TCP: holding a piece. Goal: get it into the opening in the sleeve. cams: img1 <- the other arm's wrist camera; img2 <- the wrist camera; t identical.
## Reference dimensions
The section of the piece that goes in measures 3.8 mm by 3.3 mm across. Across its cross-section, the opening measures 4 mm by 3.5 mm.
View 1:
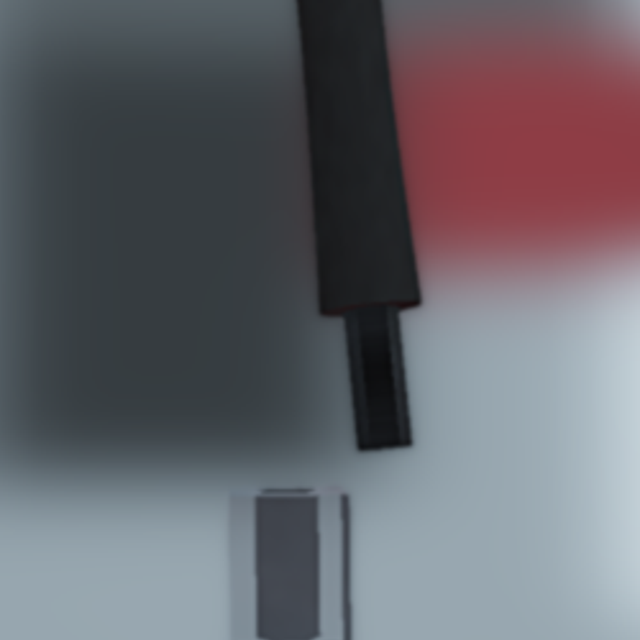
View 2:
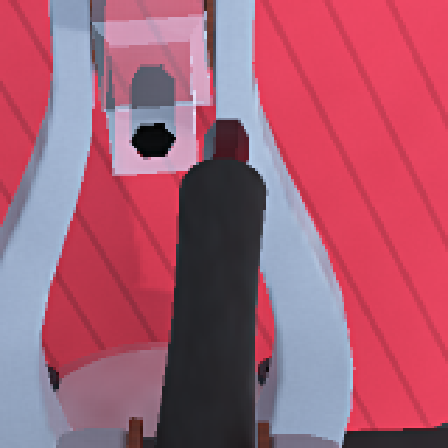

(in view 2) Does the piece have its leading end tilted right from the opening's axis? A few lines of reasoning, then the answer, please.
Leading end at [227, 135]
30 mm back along its center line: [211, 353]
If it were straight, that would be at [247, 394]
The difference has a component of 35.0 px left
At about 14.83 px/mm, that's 35.0 / 14.83 = 2.4 mm
Its rear end leans asin(2.4 / 30) = 5° that way, so its leading end points right
Answer: yes
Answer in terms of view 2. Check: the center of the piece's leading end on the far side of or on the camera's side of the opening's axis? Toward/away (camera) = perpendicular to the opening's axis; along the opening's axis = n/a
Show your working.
View 2: leading end at [227, 135], opening at [152, 140]
View 1: leading end at [385, 450], opening at [286, 490]
Let g be the gap along the axis, d the offset away from view 2's camera, and s the offset to the right in view 2
s ≈ 6.4 mm
In view 2 it looks -0.4 mm out along the axis: 0.58 g + 0.81 d - 0.03 s = -0.4
In view 1 it looks 2.4 mm out along the axis: 1.0 g - 0.08 d = 2.4
Solving: g = 2.3 mm, d = -1.9 mm
Answer: camera's side
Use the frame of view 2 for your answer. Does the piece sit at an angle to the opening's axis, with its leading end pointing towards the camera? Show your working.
If it were straight, the piece would be seen about 36° from end-on
It's seen about 29° from end-on
Its rear end leans 36 - 29 = 7° towards the camera, so its leading end points away from the camera
Answer: no
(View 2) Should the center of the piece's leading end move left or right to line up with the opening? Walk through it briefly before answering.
Leading end at [227, 135], opening at [152, 140]
Gap along the axis ≈ 2.3 mm
Pushed straight in, it lands at [226, 119]
Its miss has a component of 74.1 px right
Scale that way ≈ 11.64 px/mm
Offset = 74.1 / 11.64 = 6.4 mm
Answer: left
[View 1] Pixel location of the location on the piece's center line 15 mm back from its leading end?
[361, 221]
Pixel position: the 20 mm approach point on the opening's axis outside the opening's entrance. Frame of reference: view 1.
[282, 170]
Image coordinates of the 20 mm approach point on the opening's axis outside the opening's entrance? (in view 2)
[154, 297]
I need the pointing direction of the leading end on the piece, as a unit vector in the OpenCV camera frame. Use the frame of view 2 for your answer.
[0.06, -0.34, 0.94]
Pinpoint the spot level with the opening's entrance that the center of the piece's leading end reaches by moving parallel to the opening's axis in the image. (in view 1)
[385, 486]
